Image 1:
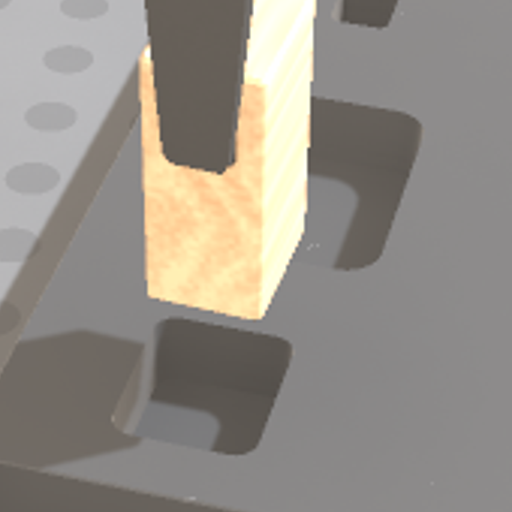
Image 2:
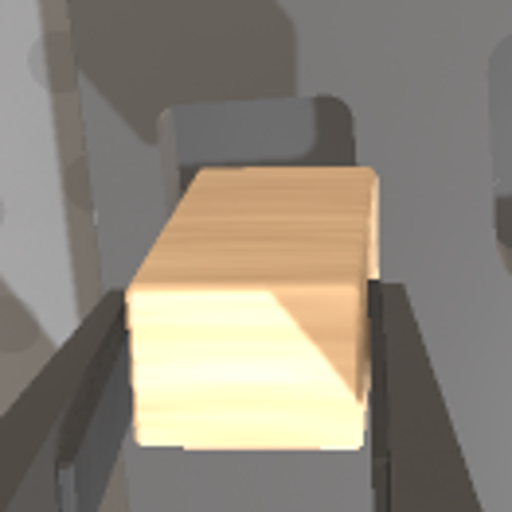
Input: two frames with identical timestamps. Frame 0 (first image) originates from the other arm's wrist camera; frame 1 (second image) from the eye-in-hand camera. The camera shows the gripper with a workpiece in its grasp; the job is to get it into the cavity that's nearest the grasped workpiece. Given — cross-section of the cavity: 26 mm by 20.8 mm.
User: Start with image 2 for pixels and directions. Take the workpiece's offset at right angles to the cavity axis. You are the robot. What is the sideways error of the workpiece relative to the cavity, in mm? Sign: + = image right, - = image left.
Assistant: +5 mm

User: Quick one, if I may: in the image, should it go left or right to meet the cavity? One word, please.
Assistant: left

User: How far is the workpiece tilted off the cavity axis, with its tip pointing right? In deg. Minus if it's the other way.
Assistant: +1.7

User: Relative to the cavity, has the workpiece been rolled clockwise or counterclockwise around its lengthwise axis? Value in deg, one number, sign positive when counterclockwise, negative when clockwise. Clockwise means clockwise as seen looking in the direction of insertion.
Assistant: -2.8

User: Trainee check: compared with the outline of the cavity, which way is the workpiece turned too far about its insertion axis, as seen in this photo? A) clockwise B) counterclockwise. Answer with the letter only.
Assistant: A
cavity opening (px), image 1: (204, 384)
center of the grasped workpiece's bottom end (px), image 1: (227, 262)
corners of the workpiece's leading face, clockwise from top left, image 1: (198, 208), (301, 229), (257, 321), (150, 297)
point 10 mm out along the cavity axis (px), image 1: (205, 328)
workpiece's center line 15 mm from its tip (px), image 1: (227, 171)
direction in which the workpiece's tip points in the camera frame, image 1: [-0.02, 0.65, 0.76]
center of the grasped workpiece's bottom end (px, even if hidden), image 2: (288, 230)
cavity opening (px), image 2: (259, 175)
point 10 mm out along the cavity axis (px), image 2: (251, 199)
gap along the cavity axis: 18 mm
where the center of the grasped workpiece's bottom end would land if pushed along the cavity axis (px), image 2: (299, 184)
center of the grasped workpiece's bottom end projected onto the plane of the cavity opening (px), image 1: (224, 363)
